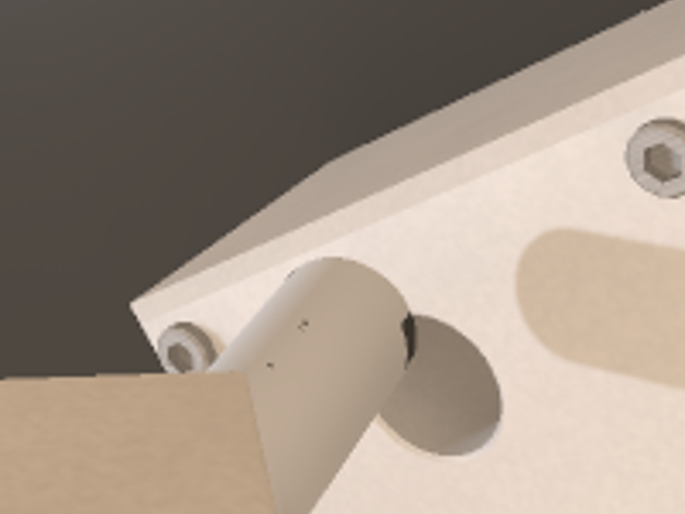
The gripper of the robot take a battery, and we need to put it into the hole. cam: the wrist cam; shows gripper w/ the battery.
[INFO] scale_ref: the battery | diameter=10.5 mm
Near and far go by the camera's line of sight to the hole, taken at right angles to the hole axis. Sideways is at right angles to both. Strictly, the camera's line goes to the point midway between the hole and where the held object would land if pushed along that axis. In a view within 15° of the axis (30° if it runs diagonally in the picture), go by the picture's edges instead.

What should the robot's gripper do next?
Swing the battery's tail end 7° toward the top of the picture and 5° further from the camera, pivoting on its tip. Shift the battery 7.4 mm toward the bottom of the picture and 7.6 mm further from the camera. Then slide it straight in.
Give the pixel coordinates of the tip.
(347, 321)
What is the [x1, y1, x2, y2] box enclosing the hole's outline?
[359, 317, 498, 458]
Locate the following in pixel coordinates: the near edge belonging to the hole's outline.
(472, 348)
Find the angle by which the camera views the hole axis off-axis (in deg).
39°
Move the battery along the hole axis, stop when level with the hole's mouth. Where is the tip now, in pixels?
(415, 263)
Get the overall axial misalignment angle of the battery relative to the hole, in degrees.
8°
